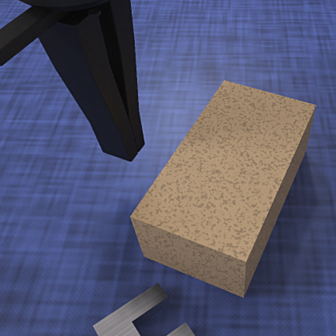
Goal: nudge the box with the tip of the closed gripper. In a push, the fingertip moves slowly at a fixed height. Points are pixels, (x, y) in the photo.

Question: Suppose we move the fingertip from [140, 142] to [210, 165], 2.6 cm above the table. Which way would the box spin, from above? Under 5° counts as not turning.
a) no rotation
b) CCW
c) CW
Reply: a
